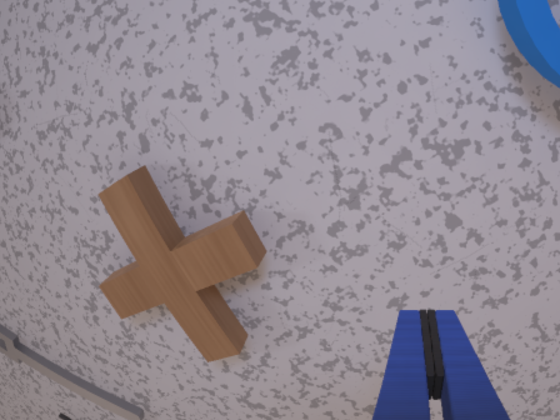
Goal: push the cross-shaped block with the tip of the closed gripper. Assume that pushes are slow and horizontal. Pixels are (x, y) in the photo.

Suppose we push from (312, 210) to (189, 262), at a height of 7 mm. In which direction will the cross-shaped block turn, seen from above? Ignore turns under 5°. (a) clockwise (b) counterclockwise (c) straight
c
